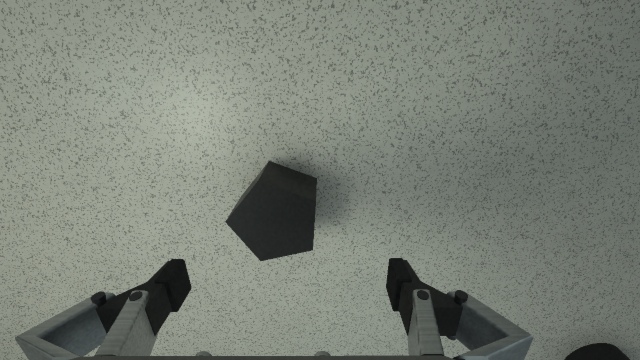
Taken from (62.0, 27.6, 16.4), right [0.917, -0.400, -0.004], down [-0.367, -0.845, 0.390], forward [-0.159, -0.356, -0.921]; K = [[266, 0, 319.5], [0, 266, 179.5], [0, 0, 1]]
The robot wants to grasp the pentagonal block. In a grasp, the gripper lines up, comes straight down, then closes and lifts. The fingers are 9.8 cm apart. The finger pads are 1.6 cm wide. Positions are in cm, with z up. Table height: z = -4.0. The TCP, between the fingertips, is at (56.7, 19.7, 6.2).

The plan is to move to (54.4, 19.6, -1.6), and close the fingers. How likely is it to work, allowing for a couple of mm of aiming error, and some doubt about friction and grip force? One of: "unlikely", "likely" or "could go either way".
likely

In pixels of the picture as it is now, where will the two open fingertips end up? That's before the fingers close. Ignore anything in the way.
(209, 213) and (336, 212)

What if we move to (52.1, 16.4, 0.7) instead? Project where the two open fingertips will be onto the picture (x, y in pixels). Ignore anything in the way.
(195, 272) and (325, 272)

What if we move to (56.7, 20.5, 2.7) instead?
(207, 223) and (370, 223)

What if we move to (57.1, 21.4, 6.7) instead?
(167, 253) and (385, 252)
